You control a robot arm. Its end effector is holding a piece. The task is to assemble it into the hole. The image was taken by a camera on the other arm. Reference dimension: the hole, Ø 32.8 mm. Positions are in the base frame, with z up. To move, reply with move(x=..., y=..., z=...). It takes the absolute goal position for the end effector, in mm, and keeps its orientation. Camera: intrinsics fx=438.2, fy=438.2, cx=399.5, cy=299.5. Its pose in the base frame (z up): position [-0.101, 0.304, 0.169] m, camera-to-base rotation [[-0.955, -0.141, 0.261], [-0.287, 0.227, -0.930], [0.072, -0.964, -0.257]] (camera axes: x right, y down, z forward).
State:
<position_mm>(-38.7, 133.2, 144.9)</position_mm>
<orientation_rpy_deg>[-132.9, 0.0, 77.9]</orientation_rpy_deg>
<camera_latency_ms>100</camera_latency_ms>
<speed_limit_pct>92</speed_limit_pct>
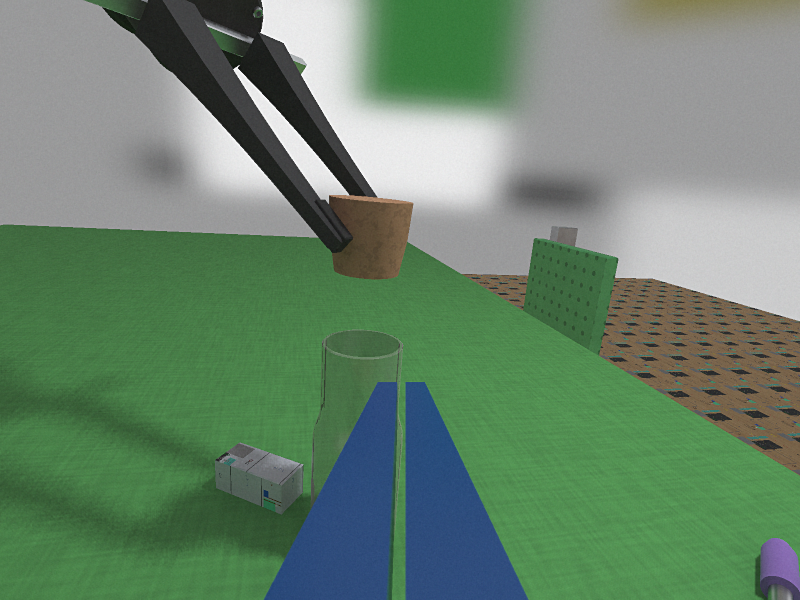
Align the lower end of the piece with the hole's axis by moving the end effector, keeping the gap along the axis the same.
move(x=-38.9, y=133.2, z=144.9)
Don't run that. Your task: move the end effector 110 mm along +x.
move(x=71.3, y=133.2, z=144.9)
